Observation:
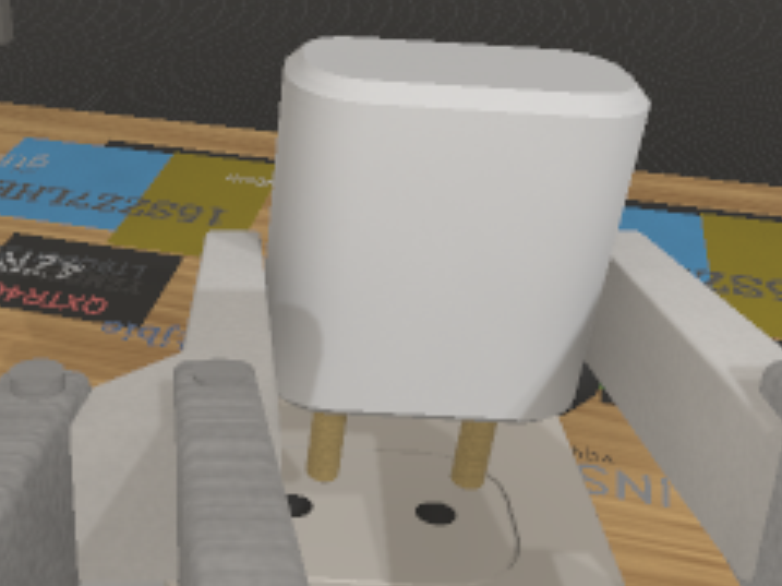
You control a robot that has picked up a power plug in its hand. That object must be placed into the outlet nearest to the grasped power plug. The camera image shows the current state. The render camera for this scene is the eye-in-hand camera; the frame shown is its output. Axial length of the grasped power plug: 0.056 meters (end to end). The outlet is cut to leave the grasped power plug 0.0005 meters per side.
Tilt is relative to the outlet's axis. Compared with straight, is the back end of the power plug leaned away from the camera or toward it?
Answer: Toward the camera

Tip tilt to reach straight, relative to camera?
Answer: 5° toward the camera.

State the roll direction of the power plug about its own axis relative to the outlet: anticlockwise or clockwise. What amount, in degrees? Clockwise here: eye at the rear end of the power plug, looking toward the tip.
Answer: Anticlockwise, 5°

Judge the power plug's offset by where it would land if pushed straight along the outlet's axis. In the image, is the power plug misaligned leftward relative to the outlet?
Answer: No

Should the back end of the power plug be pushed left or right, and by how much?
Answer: Left, 5°

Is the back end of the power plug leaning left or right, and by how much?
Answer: Right, 5°

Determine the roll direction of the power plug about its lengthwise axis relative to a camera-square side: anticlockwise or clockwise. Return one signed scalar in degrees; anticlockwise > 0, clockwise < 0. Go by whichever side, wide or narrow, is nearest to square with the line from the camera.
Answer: 14
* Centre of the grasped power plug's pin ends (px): (394, 478)
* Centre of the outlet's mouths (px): (364, 509)
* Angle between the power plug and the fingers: 84°
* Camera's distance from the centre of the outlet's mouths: 15.1 cm
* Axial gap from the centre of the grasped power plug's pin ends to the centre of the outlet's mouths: 6.2 mm
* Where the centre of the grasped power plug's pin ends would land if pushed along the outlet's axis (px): (391, 518)
